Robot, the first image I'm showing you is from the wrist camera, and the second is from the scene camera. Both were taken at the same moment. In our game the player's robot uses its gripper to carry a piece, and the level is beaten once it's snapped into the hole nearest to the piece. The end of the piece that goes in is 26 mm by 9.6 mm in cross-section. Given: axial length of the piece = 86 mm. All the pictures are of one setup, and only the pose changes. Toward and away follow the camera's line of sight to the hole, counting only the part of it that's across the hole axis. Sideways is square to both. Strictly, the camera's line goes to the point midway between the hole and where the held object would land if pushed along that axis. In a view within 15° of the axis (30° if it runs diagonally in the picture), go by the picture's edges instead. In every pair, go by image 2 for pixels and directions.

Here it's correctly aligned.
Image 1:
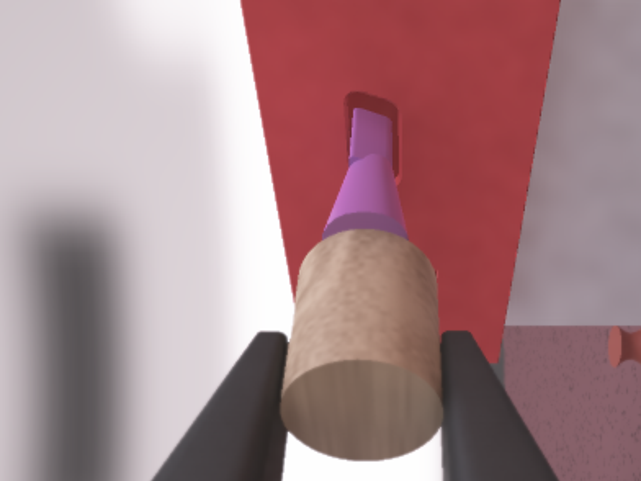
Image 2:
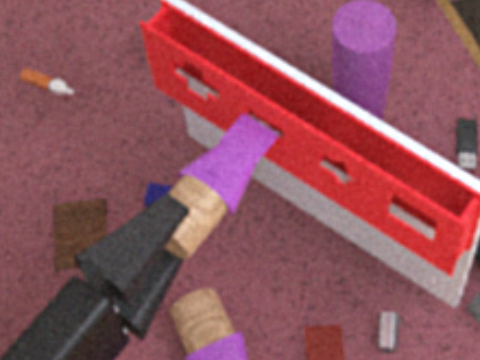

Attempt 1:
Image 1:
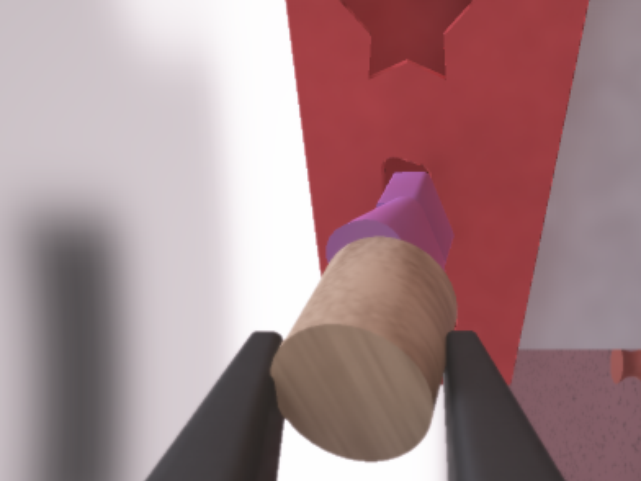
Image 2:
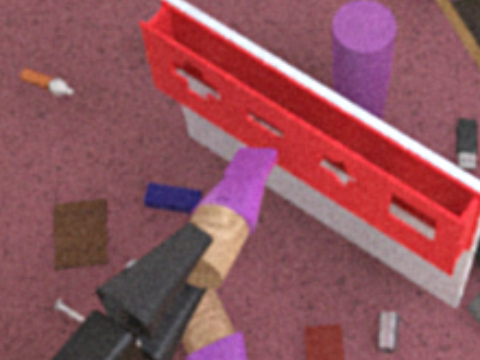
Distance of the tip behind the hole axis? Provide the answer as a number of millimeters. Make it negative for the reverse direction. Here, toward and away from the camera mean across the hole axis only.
3
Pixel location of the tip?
(260, 153)
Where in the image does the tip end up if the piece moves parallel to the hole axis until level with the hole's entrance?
(274, 136)
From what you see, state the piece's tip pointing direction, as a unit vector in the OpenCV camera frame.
[0.35, -0.68, 0.65]
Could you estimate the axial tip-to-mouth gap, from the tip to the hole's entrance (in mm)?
14

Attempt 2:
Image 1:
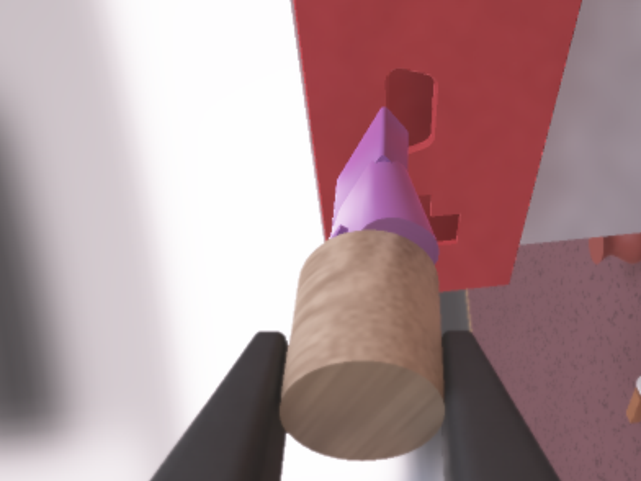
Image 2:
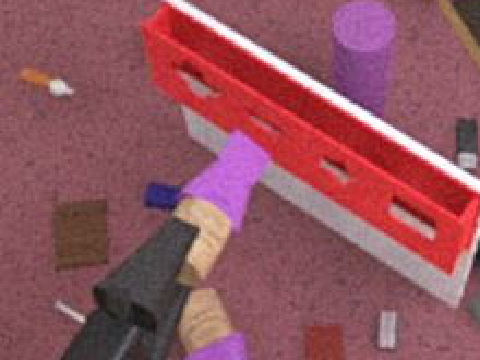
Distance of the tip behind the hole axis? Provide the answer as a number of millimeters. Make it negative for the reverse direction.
-14
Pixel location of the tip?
(250, 145)
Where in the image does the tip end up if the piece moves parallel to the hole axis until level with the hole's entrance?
(271, 119)
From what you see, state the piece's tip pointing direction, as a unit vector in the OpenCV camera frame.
[0.40, -0.70, 0.60]
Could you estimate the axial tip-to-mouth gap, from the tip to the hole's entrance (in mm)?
21

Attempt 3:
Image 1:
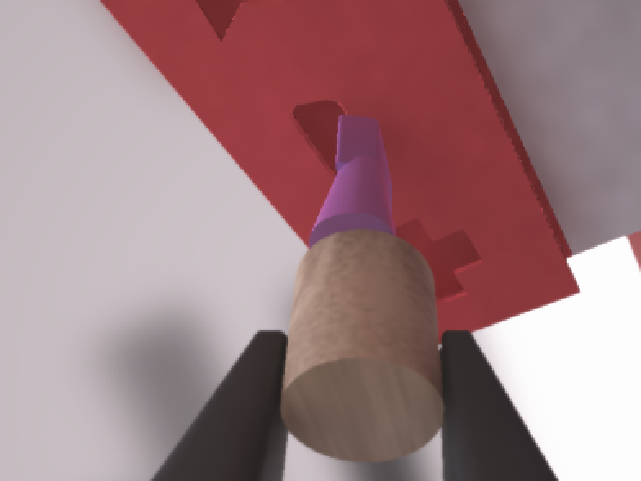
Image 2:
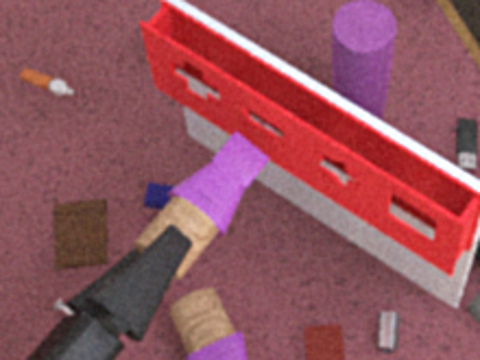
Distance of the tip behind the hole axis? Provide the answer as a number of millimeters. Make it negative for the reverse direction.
9
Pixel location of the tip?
(251, 147)
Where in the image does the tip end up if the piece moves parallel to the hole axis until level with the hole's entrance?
(263, 132)
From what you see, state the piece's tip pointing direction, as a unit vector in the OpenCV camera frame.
[0.57, -0.71, 0.42]
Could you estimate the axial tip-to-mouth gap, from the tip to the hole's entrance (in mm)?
12

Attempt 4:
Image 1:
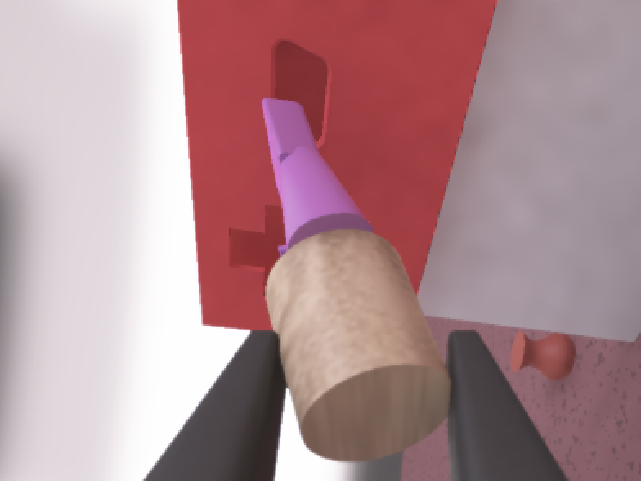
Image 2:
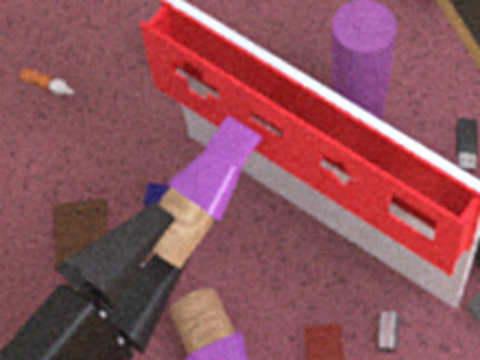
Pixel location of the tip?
(246, 128)
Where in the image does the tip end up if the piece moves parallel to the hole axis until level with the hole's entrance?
(255, 118)
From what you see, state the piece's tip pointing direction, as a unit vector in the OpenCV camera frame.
[0.57, -0.81, 0.16]
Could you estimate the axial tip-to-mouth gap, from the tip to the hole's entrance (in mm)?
8

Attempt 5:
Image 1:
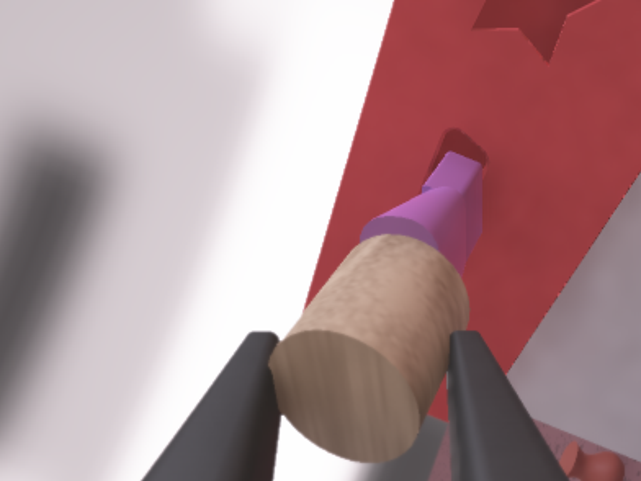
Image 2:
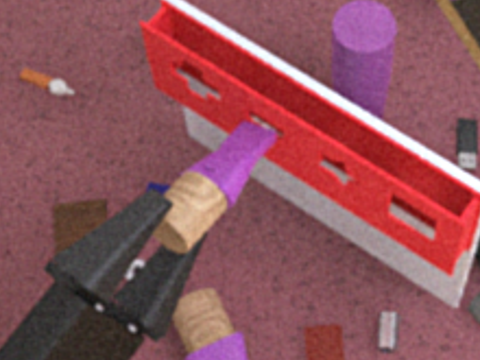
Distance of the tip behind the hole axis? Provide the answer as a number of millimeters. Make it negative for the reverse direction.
5
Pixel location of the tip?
(261, 131)
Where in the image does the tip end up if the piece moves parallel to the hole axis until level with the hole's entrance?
(263, 128)
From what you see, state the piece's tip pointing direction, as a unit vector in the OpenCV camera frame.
[0.56, -0.62, 0.55]
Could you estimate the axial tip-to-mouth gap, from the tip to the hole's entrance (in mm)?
2
